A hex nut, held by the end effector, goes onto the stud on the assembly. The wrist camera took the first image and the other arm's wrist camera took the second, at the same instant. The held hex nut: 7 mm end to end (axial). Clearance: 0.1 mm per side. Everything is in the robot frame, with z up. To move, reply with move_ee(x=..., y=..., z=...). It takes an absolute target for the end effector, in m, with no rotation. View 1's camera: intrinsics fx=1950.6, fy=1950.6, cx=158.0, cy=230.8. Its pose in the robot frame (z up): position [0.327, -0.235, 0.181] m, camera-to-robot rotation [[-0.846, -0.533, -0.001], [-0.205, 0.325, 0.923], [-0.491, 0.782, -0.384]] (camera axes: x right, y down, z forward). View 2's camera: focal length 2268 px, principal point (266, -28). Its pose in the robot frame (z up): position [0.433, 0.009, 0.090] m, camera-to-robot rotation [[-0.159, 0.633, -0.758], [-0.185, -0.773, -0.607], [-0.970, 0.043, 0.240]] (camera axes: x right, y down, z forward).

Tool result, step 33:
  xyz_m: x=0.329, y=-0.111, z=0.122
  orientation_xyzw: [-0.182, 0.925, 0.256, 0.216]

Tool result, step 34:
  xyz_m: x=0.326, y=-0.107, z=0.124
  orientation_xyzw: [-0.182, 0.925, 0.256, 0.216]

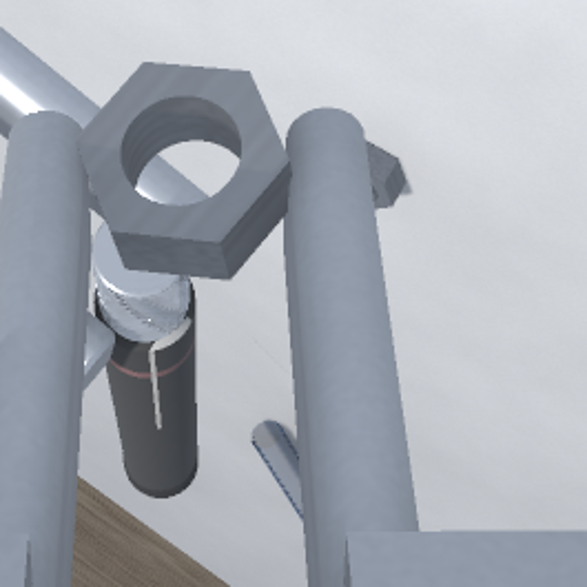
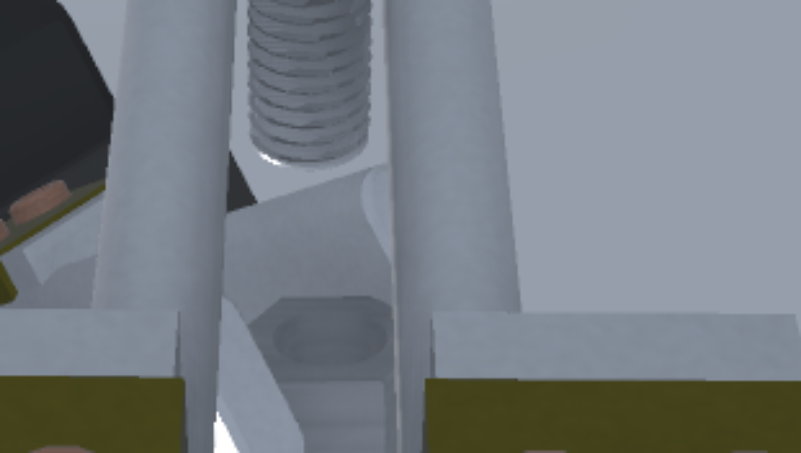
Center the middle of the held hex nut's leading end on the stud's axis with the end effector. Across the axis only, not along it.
move_ee(x=0.331, y=-0.106, z=0.125)
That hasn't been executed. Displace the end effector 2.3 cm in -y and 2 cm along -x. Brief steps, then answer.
Now at x=0.326, y=-0.107, z=0.124
Move by x=-0.020, y=-0.023, z=0.000
x: 0.326 - 0.020 = 0.306
y: -0.107 - 0.023 = -0.130
z: 0.124 + 0.000 = 0.124
So: move_ee(x=0.306, y=-0.130, z=0.124)
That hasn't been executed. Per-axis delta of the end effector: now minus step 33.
x=-0.003, y=0.004, z=0.002
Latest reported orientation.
[-0.182, 0.925, 0.256, 0.216]
